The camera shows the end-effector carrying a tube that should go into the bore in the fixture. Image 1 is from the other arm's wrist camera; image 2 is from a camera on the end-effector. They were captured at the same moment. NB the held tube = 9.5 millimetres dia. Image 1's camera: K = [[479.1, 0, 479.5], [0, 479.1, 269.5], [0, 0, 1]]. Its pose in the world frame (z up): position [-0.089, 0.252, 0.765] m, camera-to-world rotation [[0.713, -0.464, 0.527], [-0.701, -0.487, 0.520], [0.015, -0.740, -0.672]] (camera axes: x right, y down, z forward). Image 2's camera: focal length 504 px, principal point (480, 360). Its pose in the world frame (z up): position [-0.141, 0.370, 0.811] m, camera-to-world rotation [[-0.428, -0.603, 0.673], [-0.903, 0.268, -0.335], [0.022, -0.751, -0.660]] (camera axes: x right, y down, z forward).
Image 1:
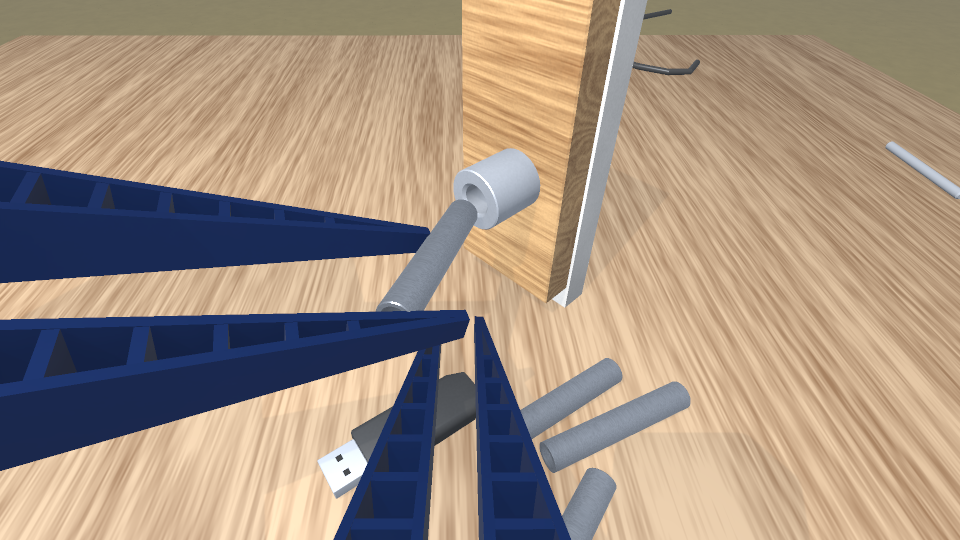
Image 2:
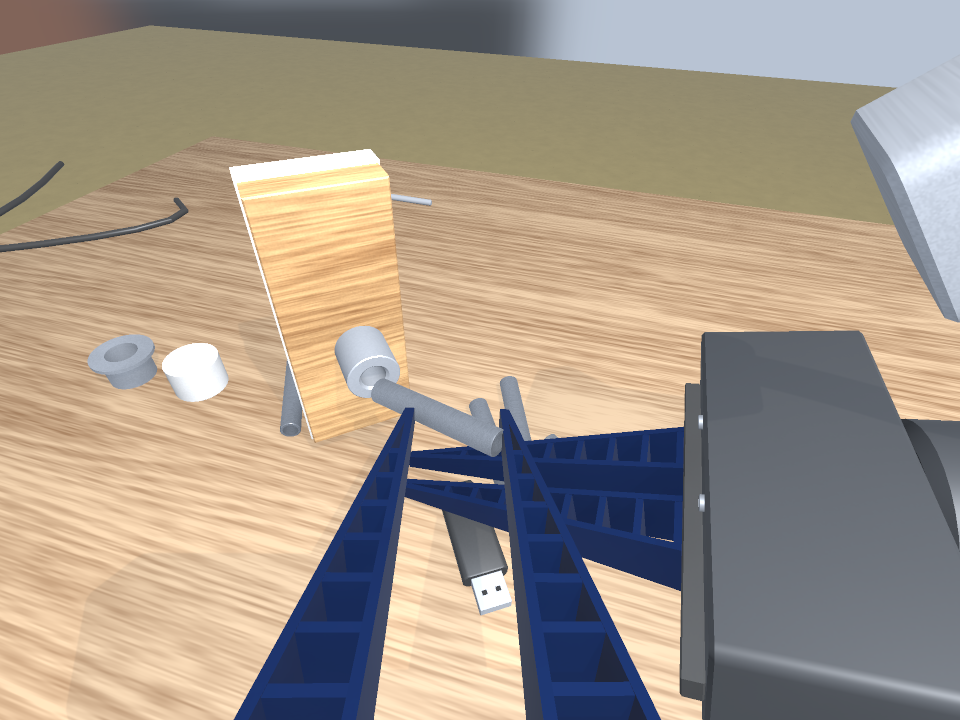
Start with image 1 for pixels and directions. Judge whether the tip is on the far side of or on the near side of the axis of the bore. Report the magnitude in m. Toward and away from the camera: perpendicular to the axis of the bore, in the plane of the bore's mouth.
Far side, 0.0011 m
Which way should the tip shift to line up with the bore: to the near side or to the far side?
Near side
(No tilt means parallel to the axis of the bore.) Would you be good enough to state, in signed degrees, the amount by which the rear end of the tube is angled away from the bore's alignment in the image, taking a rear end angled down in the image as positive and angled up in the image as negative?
+14°
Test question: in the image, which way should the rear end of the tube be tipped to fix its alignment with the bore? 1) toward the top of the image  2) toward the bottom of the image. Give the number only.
1
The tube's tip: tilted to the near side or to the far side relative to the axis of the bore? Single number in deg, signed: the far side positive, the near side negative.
+27
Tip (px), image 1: (463, 213)
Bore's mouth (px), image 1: (474, 200)
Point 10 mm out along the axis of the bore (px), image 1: (450, 213)
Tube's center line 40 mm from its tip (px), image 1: (415, 286)
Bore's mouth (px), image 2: (374, 378)
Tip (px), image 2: (380, 390)
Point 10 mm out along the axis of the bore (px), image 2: (382, 395)
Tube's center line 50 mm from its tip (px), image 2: (490, 440)
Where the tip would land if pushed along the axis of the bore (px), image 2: (376, 381)
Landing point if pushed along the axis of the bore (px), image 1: (475, 206)
